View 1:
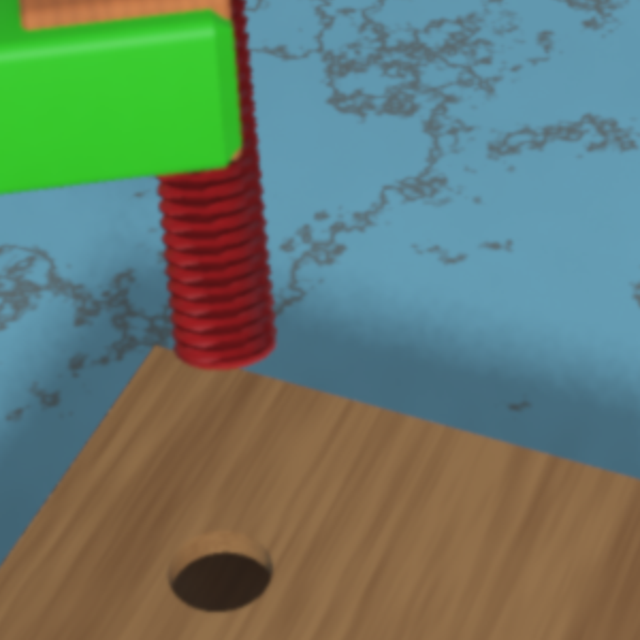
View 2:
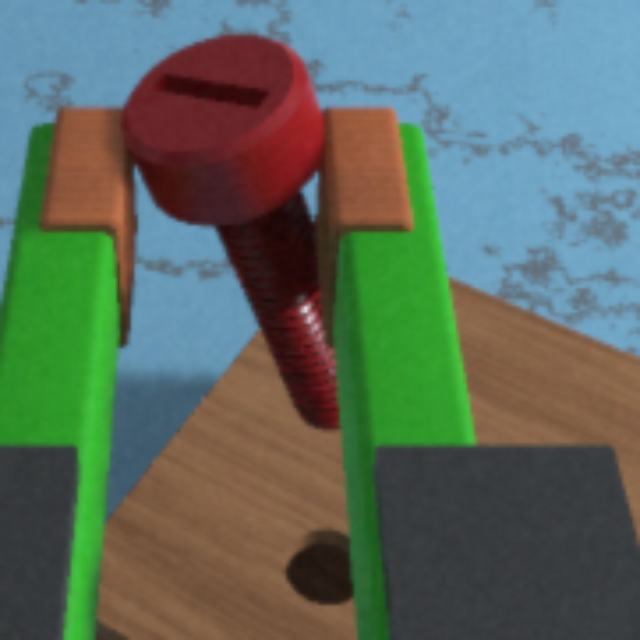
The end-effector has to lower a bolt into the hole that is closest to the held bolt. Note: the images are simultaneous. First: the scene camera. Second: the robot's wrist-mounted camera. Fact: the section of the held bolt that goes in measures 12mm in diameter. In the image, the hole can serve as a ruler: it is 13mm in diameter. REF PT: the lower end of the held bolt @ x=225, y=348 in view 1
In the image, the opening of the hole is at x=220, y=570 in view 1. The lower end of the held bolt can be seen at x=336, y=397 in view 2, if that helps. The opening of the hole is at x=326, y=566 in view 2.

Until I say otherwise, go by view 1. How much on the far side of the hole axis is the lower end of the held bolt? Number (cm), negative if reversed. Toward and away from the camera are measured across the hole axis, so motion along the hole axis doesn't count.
0.0
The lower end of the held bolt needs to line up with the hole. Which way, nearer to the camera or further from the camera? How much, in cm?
0.0 cm
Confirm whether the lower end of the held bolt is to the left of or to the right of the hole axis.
Right
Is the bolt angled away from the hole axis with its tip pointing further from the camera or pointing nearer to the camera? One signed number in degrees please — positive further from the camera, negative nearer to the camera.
-17
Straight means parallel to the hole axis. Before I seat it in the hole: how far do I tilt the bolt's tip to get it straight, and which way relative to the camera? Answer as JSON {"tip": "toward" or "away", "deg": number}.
{"tip": "away", "deg": 17}
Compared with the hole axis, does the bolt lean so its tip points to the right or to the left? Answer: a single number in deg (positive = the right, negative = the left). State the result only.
0
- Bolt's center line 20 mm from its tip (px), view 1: x=209, y=183
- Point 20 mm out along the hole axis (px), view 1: x=209, y=456
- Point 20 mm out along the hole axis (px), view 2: x=332, y=488
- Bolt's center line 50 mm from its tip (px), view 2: x=229, y=138
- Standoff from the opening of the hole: 3.7 cm
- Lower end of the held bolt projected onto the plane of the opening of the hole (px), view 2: x=324, y=548
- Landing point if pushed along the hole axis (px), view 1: x=245, y=566
